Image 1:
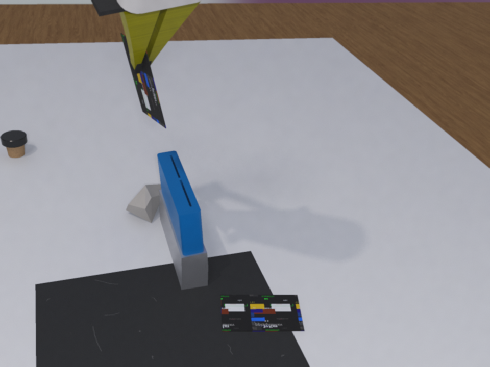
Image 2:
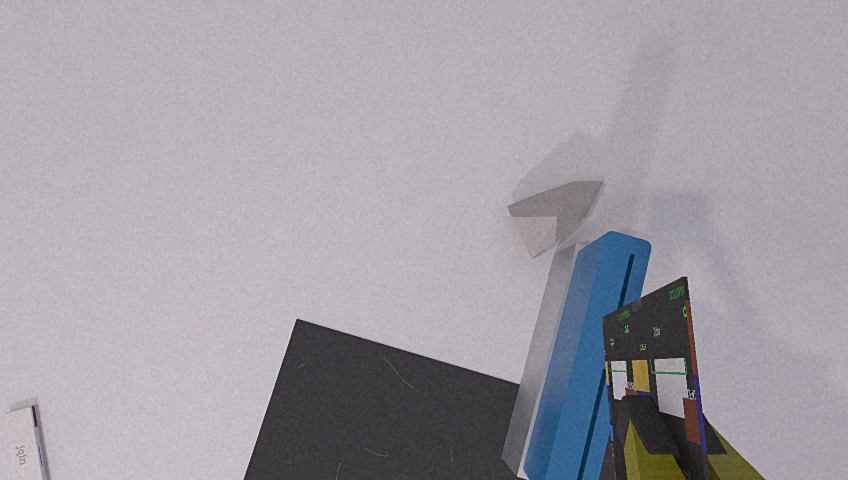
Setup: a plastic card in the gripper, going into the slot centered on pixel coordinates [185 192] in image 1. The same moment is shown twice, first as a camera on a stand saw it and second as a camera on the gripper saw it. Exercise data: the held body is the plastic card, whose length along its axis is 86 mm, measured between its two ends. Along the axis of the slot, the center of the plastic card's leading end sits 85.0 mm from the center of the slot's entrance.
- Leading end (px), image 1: (154, 119)
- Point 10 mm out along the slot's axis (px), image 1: (184, 184)
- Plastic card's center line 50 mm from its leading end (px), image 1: (141, 74)
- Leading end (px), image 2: (609, 399)
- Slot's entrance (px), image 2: (592, 425)
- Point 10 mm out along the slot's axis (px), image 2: (598, 429)
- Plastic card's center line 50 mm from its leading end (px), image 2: (648, 411)
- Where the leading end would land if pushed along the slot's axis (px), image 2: (554, 380)
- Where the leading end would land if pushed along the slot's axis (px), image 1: (162, 189)
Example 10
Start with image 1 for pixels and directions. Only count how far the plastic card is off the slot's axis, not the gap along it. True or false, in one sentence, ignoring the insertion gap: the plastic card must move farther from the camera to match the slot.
False, it must not move farther from the camera.
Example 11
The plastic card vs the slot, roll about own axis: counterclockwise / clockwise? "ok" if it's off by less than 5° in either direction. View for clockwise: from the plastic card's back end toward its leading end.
Counterclockwise
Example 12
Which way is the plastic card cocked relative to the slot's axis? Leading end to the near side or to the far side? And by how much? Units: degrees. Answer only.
Far side, 1°
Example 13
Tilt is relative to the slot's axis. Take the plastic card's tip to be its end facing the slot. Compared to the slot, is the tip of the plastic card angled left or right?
Right.
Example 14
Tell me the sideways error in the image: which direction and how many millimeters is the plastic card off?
Left, 24.2 mm
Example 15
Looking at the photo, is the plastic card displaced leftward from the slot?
Yes
